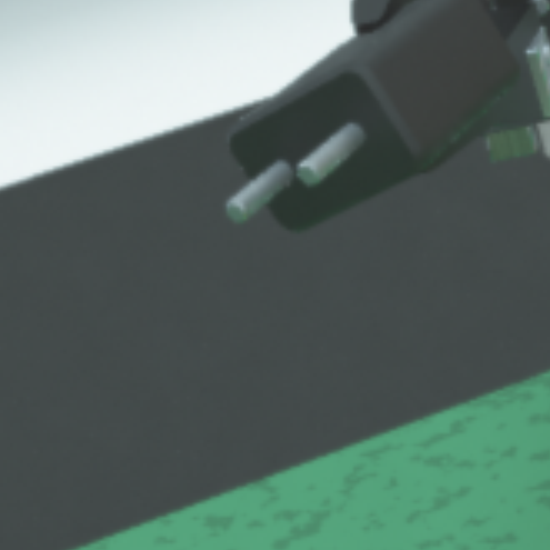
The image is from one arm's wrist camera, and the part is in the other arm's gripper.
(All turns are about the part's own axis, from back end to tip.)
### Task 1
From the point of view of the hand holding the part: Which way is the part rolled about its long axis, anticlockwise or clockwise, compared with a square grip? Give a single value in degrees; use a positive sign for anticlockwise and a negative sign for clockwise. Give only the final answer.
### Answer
-19
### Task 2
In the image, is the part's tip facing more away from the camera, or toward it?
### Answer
toward
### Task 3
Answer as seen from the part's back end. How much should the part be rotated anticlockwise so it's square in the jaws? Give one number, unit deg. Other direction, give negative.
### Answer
19
